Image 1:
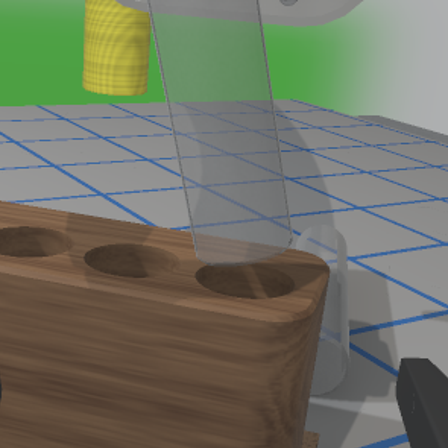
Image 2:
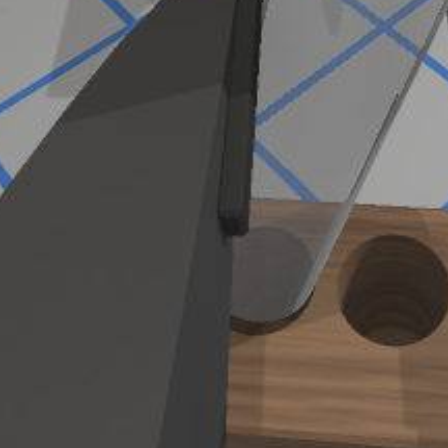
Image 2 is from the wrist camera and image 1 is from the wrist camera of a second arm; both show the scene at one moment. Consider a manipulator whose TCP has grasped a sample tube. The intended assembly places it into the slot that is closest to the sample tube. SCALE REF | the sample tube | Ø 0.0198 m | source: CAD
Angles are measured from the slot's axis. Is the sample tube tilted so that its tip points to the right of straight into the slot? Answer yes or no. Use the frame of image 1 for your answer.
yes
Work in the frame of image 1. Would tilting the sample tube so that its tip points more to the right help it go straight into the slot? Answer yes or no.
no
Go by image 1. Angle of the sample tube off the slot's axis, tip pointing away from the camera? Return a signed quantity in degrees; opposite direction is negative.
-0.7
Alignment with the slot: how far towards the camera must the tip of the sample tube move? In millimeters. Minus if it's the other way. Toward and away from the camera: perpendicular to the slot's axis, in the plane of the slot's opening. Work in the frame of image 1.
0.7
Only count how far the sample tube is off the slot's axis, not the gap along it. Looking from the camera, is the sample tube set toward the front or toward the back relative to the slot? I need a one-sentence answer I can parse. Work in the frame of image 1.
It is set toward the back.
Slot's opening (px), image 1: (245, 279)
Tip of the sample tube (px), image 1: (245, 251)
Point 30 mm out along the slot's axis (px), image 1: (262, 130)
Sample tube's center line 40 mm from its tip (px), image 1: (210, 43)
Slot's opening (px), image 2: (260, 278)
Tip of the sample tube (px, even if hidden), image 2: (260, 268)
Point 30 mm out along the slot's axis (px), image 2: (237, 195)
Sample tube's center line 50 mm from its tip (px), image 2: (318, 101)
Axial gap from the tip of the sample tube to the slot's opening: 5.8 mm
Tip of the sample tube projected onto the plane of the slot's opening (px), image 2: (263, 282)
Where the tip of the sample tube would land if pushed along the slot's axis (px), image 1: (242, 277)
